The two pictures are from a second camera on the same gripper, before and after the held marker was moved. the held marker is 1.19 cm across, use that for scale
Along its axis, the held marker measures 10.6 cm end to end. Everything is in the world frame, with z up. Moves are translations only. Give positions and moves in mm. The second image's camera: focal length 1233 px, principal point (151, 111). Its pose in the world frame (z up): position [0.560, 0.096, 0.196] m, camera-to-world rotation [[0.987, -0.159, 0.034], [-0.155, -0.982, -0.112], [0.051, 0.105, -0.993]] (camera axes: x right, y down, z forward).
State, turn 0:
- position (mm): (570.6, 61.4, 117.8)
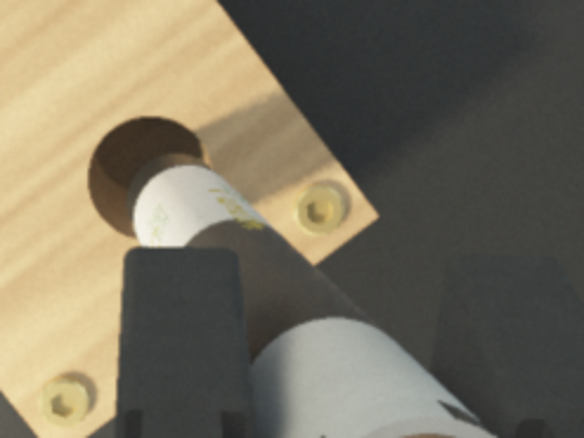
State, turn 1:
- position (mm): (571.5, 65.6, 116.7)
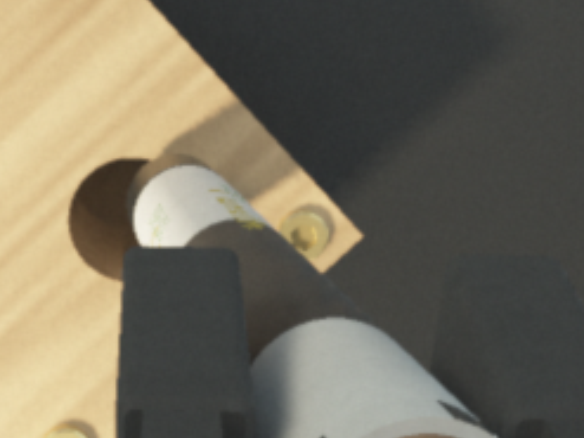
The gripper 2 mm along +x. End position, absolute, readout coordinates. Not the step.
(573.5, 65.6, 116.7)
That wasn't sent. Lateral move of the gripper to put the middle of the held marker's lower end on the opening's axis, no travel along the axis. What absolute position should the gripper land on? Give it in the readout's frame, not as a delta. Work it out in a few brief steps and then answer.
Now at (571.5, 65.6, 116.7)
Move by (-5.5, -2.1, 0.0)
x: 571.5 - 5.5 = 566.0
y: 65.6 - 2.1 = 63.5
z: 116.7 + 0.0 = 116.7
So: (566.0, 63.5, 116.7)
